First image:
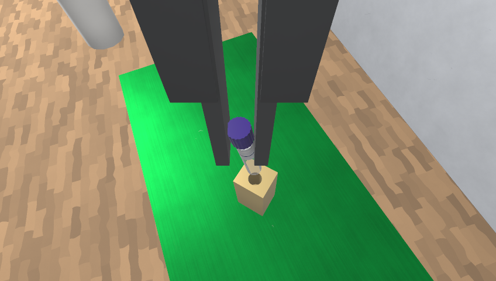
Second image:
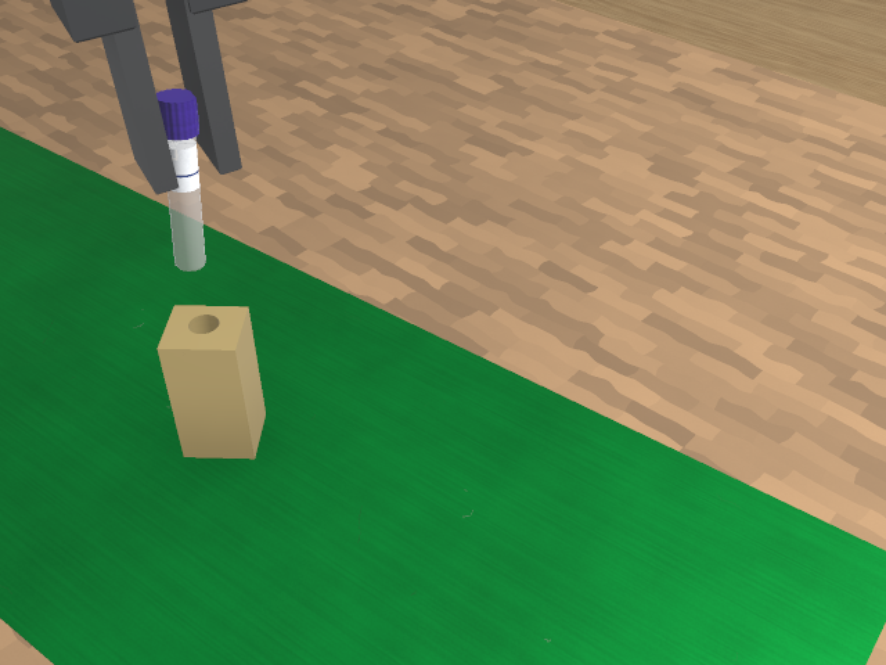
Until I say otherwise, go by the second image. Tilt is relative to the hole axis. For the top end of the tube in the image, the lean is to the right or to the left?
right

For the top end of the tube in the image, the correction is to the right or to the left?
left

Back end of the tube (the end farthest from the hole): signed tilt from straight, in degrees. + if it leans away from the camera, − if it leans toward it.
6°

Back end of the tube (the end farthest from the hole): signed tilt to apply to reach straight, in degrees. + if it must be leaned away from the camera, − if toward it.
-6°

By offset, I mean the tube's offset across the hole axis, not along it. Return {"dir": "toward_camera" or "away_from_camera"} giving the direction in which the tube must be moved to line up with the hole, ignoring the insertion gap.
{"dir": "toward_camera"}
